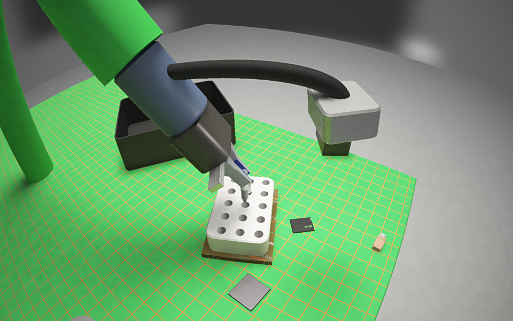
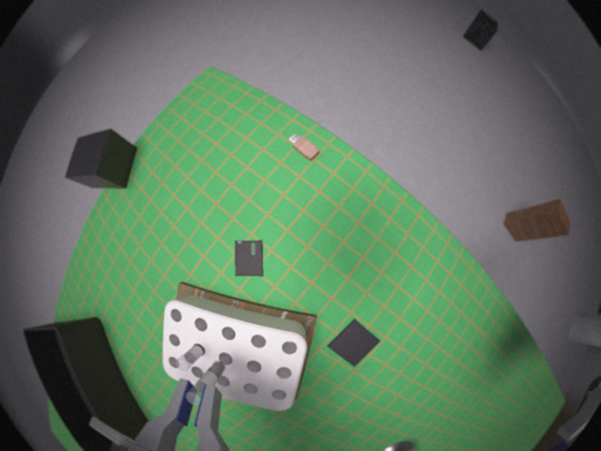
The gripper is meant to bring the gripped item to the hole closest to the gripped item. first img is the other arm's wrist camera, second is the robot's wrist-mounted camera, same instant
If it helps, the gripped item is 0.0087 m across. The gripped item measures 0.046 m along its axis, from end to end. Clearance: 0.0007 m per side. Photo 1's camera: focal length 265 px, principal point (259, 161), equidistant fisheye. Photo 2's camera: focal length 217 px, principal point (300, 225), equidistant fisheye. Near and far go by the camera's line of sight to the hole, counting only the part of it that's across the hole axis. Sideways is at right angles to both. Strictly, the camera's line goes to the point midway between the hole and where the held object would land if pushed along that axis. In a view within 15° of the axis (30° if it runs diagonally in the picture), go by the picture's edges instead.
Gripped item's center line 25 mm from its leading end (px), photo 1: (244, 186)
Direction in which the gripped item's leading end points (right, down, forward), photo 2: [0.00, 0.13, 0.99]
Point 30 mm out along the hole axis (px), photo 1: (244, 186)
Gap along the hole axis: 3.4 mm
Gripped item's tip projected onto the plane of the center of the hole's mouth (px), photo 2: (224, 359)
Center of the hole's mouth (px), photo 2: (225, 358)
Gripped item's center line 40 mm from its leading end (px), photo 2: (198, 392)
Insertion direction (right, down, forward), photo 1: [0.00, 0.78, 0.62]
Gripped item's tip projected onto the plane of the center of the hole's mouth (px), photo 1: (245, 204)
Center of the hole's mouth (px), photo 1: (245, 204)
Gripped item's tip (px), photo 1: (245, 202)
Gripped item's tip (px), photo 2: (223, 361)
